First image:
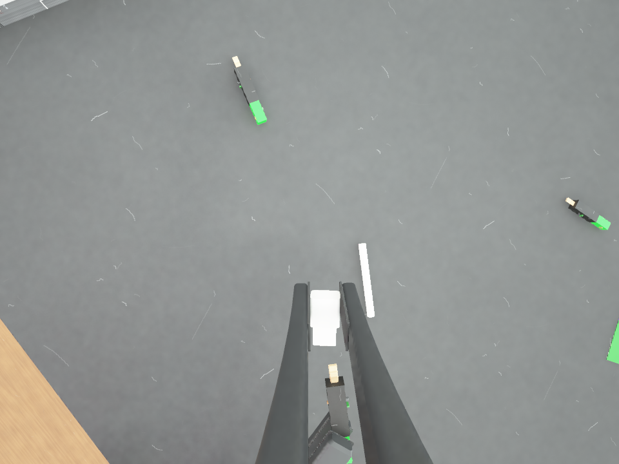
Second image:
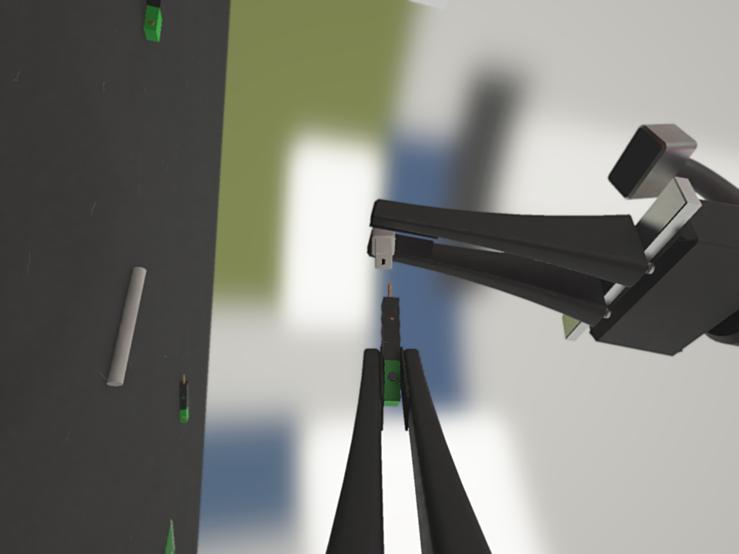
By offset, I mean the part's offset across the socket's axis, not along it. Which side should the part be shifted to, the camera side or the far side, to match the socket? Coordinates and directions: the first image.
The far side, 2.9 mm.
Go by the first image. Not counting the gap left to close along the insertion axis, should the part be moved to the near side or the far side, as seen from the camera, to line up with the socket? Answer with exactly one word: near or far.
far
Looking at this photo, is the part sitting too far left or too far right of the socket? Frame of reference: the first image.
It's sitting too far right.
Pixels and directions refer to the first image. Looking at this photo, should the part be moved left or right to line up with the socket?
It should be moved left.
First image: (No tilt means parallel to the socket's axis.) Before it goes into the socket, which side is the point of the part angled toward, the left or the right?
It's angled toward the left.
